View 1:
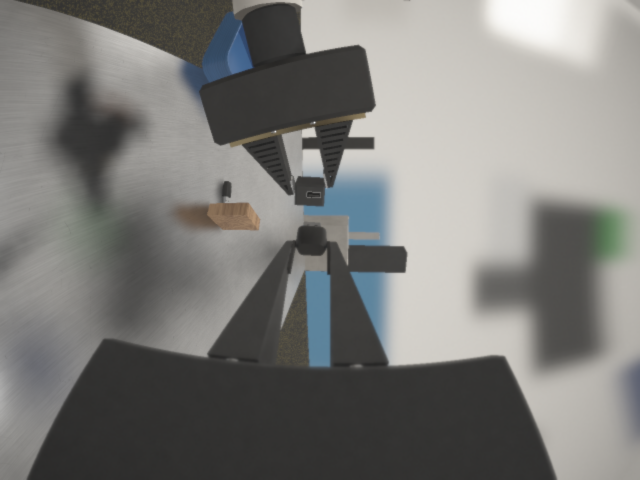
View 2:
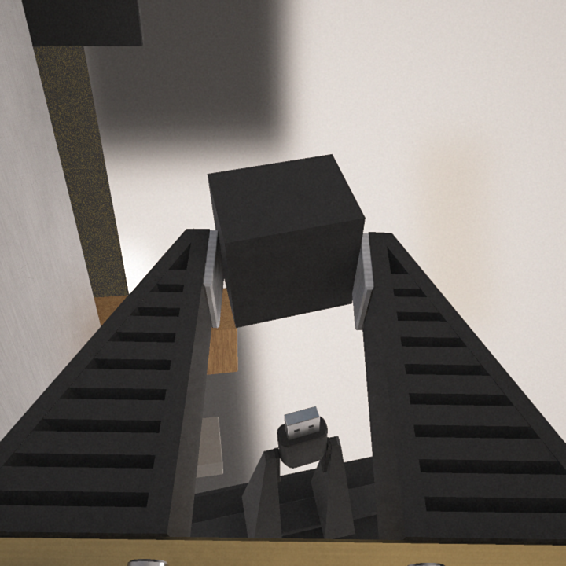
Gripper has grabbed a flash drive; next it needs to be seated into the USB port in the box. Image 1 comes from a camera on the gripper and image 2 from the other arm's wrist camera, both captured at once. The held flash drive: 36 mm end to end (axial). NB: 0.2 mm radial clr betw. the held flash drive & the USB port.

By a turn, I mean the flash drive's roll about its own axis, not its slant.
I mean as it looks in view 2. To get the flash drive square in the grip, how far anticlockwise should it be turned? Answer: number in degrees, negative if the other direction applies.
-4
